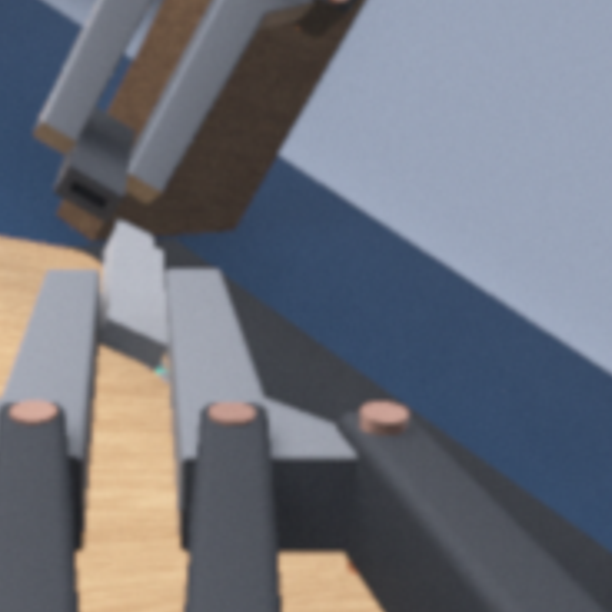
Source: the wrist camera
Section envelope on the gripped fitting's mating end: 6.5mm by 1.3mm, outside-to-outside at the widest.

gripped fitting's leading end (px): (134, 231)
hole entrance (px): (88, 194)
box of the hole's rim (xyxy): [67, 179, 109, 210]
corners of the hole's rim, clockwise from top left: (73, 179), (109, 200), (102, 210), (67, 189)
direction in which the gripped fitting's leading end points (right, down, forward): [0.02, -0.40, 0.92]
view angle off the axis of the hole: 20.0 degrees
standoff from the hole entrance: 5.6 mm
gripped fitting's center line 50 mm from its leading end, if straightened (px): (115, 361)
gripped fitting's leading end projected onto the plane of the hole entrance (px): (135, 220)
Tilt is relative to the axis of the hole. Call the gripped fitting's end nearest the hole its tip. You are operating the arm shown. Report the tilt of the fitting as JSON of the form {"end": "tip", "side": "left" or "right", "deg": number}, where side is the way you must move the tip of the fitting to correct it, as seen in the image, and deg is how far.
{"end": "tip", "side": "right", "deg": 1.6}
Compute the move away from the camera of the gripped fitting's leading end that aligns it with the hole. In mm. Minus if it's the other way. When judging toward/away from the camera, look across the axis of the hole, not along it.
-3.0
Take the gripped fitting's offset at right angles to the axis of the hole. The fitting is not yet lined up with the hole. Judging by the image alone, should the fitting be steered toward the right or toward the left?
Toward the left
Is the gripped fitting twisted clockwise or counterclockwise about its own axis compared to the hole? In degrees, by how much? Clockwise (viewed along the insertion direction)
counterclockwise, 5.1 degrees
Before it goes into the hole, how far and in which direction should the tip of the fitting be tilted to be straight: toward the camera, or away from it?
5.7° toward the camera
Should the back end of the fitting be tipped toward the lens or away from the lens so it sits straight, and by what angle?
Away from the lens, 5.7°
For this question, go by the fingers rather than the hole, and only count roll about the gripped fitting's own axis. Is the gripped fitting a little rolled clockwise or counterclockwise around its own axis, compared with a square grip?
clockwise
